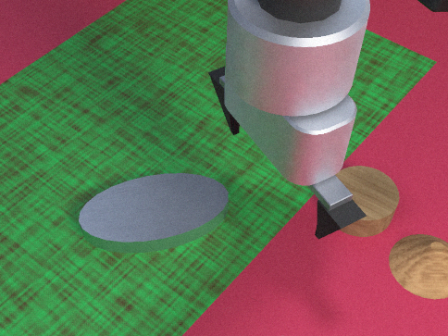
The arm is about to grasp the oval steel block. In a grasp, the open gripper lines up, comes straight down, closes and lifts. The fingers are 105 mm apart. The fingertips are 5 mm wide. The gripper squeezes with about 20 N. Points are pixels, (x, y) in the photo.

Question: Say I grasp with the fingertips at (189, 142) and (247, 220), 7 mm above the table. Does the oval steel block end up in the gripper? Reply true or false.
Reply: false
